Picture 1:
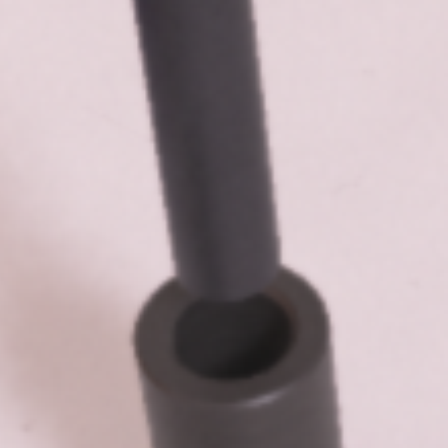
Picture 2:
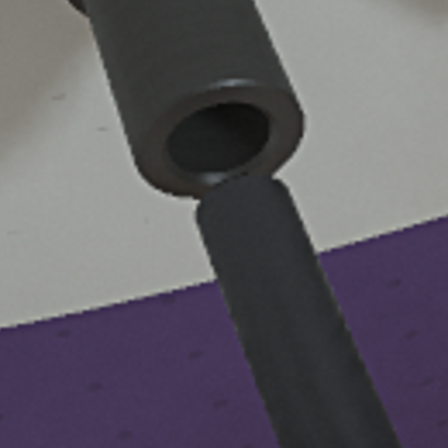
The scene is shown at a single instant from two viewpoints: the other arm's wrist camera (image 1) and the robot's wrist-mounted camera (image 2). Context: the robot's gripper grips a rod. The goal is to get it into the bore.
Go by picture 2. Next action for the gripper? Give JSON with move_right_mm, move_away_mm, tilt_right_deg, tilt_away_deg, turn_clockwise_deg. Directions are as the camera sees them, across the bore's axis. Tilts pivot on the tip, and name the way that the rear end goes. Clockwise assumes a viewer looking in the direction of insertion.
{"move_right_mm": 0.3, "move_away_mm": 0.4, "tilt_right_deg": 0, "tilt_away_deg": 0, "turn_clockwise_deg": 0}
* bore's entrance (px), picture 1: (231, 328)
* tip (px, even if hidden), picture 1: (228, 267)
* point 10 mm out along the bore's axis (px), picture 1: (220, 253)
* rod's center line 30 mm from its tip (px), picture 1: (194, 14)
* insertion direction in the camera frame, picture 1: [0.04, 0.64, 0.77]
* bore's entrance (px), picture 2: (221, 144)
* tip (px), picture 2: (240, 199)
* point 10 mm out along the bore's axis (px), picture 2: (250, 216)
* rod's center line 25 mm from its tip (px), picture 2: (322, 403)
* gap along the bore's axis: 8 mm
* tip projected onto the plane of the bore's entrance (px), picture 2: (217, 142)
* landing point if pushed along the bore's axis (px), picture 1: (236, 326)
